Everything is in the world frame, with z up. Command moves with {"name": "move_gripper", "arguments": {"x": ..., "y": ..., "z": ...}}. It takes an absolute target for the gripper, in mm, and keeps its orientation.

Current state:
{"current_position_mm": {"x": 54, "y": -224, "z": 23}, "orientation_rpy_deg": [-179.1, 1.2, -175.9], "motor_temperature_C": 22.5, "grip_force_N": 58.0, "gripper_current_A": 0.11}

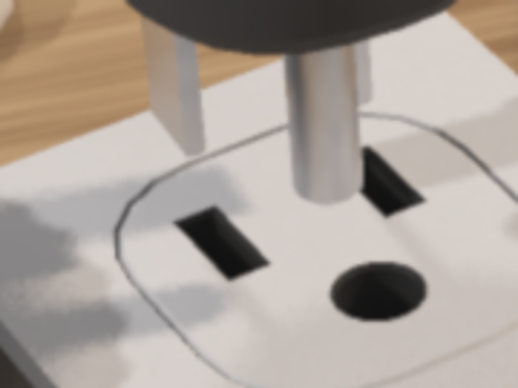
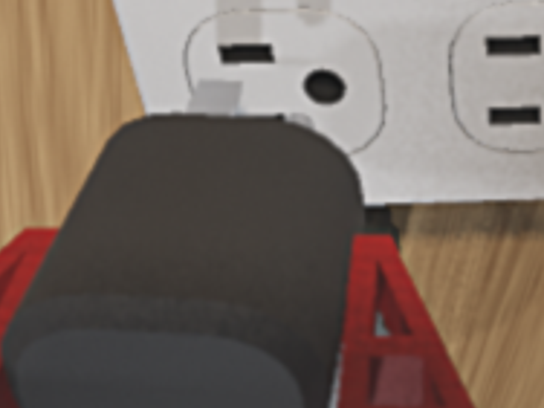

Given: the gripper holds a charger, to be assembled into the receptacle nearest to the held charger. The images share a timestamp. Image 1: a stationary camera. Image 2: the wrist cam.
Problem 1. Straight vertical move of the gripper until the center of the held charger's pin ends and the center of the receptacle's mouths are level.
{"name": "move_gripper", "arguments": {"x": 54, "y": -224, "z": 16}}
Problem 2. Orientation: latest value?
[-179.1, 1.2, -175.9]
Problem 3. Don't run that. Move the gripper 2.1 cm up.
{"name": "move_gripper", "arguments": {"x": 54, "y": -224, "z": 44}}
